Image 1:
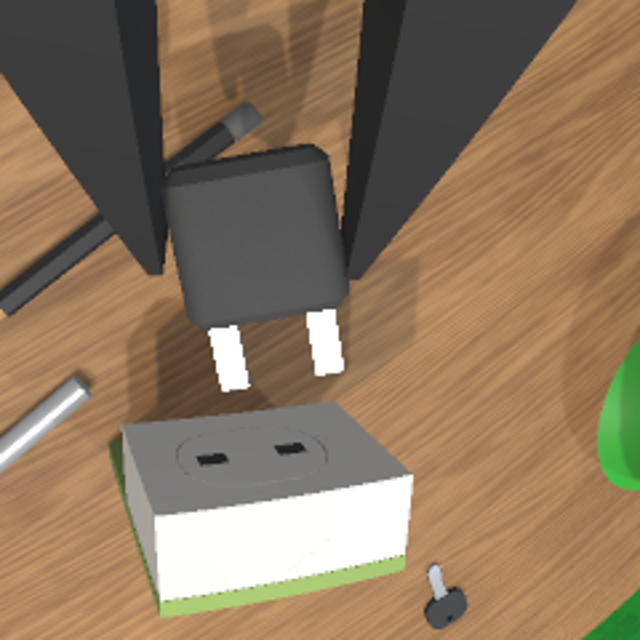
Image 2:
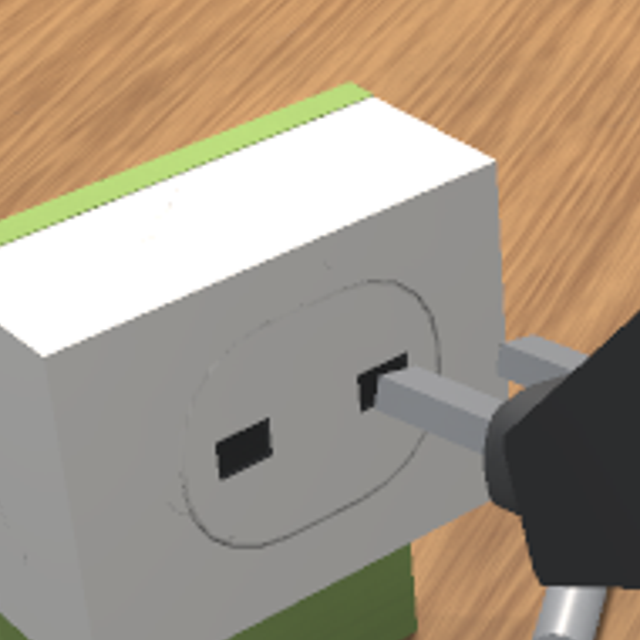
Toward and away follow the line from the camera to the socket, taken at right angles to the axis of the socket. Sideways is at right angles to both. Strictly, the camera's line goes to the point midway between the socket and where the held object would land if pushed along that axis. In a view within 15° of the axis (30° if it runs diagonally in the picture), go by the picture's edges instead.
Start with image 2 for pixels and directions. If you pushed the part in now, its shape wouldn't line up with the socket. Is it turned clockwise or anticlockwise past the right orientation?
It's turned clockwise past it.
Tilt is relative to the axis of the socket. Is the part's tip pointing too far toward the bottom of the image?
Yes
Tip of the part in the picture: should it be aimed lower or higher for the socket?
higher
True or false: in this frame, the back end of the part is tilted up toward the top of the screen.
True
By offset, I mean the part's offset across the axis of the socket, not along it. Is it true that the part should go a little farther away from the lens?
Yes
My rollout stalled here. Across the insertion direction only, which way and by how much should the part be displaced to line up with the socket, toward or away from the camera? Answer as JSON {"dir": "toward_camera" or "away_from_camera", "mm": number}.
{"dir": "away_from_camera", "mm": 16.3}
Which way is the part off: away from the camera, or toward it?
toward
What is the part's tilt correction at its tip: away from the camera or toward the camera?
The tip needs 8° away from the camera.
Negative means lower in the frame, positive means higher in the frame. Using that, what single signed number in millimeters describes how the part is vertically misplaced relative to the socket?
+13.7 mm
